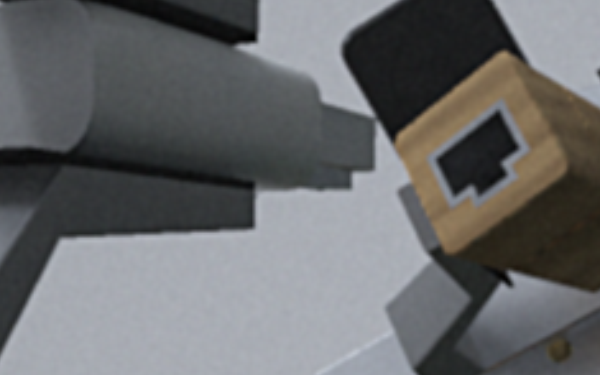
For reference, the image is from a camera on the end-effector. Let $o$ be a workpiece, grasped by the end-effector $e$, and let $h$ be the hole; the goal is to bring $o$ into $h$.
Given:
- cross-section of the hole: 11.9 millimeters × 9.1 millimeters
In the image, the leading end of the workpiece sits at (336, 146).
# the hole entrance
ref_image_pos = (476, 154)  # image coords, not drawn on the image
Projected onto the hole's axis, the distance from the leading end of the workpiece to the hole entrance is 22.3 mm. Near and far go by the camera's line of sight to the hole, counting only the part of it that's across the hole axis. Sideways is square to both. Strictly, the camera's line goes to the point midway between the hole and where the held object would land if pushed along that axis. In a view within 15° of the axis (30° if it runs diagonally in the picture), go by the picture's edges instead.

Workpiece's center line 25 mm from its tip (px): (213, 119)
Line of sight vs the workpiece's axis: 32°
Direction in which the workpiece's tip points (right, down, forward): [0.47, 0.02, 0.88]
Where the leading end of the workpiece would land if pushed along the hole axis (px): (432, 181)
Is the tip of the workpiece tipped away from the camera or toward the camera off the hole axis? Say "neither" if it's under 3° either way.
Away
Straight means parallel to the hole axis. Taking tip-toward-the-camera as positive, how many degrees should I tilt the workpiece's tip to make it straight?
9 degrees
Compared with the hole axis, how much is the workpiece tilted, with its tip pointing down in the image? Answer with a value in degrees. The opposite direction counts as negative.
-3
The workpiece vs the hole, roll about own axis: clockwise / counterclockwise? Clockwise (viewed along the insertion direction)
Clockwise
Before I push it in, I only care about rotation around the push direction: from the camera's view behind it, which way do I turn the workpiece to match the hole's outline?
Counterclockwise
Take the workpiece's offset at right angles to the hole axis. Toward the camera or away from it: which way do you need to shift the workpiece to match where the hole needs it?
Toward
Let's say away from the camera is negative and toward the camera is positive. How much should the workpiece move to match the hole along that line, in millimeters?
+5.3 mm
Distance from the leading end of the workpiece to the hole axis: 7.8 mm
